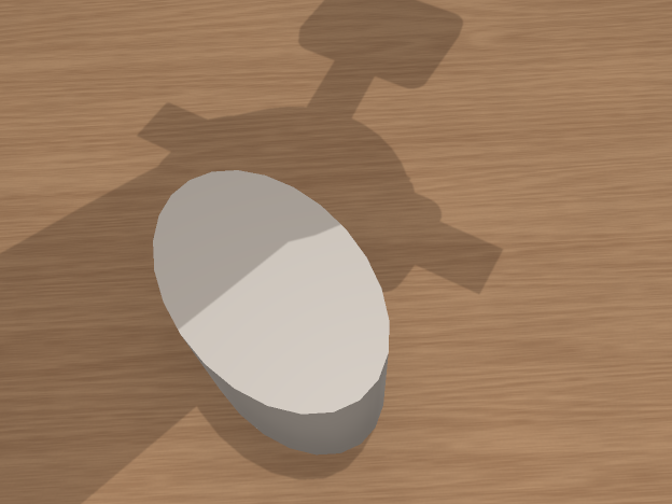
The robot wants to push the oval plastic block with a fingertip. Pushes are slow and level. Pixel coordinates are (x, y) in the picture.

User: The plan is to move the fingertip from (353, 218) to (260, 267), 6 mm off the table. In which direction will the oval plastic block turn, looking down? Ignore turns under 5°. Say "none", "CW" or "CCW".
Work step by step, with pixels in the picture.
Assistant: In the picture, it goes mostly left.
The center of mass is at (277, 316). Projected to the push's height, it's at (284, 338).
The push's line passes above the center of mass.
Pushing left, above the center of mass, turns it counterclockwise.
Answer: CCW
